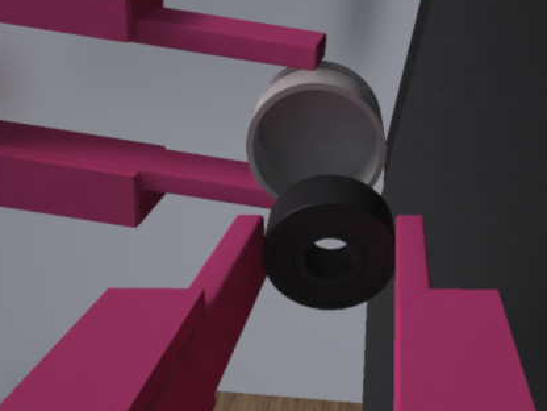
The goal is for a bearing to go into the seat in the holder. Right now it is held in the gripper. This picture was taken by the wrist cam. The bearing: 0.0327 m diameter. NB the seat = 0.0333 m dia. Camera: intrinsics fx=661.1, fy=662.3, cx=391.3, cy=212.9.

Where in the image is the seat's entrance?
(316, 151)
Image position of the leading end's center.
(331, 229)
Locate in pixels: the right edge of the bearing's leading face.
(393, 232)
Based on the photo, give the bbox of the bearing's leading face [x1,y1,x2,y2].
[267, 174, 393, 278]
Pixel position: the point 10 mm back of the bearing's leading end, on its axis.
(330, 252)
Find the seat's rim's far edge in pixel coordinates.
(313, 207)
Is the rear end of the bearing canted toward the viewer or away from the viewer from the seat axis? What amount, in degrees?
away, 5.5 deg
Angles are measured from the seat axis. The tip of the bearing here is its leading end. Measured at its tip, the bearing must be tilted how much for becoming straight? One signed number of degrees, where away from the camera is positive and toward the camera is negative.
+5.5°
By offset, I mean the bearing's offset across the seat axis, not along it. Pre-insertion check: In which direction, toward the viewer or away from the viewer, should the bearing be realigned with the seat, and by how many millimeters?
Toward the viewer, 17 mm
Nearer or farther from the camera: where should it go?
nearer
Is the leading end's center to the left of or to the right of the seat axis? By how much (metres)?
right, 0.005 m
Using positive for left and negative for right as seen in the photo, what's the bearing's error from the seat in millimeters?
-5 mm
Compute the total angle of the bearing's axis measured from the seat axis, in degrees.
5.5 deg
